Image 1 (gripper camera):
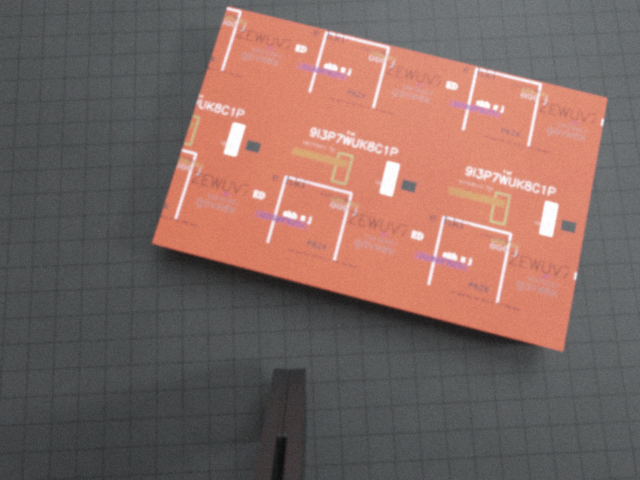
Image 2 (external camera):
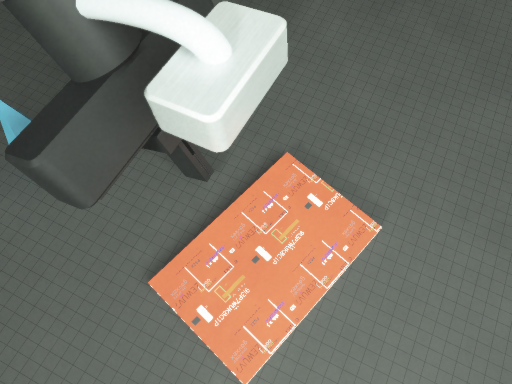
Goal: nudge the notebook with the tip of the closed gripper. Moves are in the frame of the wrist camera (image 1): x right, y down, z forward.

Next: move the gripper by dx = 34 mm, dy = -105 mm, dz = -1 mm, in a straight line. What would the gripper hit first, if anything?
The notebook

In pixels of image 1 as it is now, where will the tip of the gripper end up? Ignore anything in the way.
(390, 90)

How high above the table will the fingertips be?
18 mm
